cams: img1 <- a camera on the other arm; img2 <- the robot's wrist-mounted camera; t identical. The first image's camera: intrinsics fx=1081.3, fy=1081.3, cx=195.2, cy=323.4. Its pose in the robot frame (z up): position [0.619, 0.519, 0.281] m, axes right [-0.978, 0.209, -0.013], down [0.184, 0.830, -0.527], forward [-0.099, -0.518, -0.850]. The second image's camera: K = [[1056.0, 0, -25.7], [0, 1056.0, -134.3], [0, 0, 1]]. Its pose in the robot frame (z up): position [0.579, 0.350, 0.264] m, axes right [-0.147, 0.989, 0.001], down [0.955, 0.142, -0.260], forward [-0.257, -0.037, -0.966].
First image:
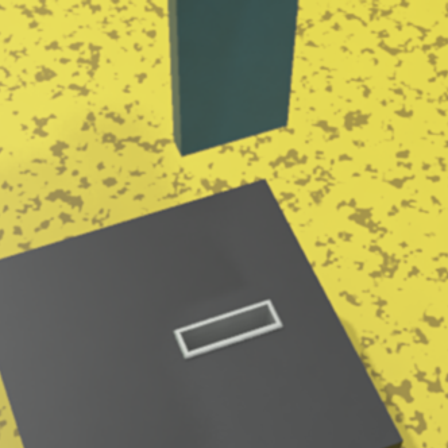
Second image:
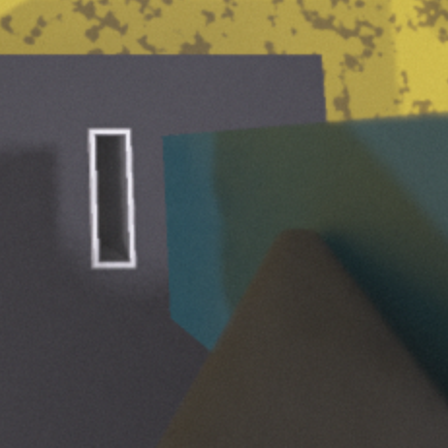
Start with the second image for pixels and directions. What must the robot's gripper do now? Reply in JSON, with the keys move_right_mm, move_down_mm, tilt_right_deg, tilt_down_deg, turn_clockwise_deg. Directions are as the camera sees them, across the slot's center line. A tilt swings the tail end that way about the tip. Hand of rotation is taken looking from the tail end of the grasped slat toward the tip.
{"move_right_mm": 0.0, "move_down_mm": -0.4, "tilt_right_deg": 0, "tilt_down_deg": 0, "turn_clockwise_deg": 0}
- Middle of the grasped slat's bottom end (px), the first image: (230, 134)
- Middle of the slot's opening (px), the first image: (228, 327)
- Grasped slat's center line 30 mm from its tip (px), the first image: (233, 18)
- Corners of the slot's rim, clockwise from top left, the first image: (179, 332), (267, 303), (276, 323), (188, 352)
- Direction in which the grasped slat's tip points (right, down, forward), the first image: [0.01, 0.53, 0.85]
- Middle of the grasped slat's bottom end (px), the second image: (183, 224)
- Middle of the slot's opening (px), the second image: (112, 197)
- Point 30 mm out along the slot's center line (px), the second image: (134, 204)
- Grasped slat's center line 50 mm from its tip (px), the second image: (296, 263)
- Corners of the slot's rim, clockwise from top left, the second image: (94, 134), (125, 134), (130, 262), (98, 262)
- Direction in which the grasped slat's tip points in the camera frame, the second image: [0.00, 0.26, 0.97]
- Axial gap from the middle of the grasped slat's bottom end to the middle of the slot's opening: 74 mm
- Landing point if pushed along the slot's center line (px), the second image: (112, 199)
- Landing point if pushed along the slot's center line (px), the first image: (226, 328)
